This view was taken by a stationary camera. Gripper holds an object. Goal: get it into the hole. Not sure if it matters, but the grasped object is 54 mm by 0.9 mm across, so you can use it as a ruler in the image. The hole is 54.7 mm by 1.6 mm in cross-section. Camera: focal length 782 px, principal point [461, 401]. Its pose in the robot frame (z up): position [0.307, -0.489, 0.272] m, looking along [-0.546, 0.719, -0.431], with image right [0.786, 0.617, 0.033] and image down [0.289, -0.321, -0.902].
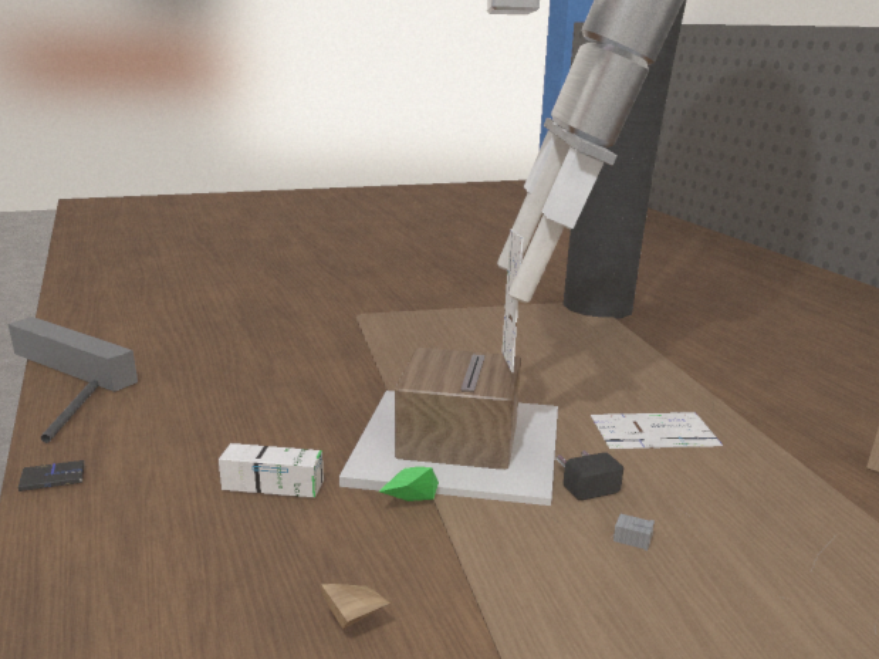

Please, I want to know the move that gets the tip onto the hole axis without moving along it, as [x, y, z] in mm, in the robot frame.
[-19.4, -11.9, 0.0]
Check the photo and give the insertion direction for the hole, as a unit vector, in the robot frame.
[0.00, 0.00, -1.00]
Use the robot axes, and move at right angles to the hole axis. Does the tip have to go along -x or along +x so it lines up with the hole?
-x
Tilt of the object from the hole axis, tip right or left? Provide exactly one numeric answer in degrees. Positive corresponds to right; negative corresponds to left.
-1
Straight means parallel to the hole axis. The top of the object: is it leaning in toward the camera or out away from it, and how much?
Out away from the camera, 8 degrees
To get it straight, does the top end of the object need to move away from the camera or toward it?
Toward
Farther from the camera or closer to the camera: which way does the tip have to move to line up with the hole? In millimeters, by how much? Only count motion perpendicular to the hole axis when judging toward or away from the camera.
Hard to tell from this view: somewhere between 3.0 mm closer and 7.0 mm farther. A closer look or another angle would help.
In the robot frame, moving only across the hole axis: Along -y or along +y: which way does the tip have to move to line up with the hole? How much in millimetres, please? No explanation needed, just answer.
-y, 11.9 mm
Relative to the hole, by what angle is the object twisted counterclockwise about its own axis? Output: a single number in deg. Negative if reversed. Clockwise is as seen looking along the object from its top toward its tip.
12
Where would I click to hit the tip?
[507, 362]
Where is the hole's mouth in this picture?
[473, 371]
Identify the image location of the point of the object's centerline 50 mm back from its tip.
[512, 288]
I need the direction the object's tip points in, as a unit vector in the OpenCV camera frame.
[-0.05, 0.95, 0.30]
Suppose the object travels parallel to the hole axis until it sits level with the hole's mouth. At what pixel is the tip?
[506, 374]
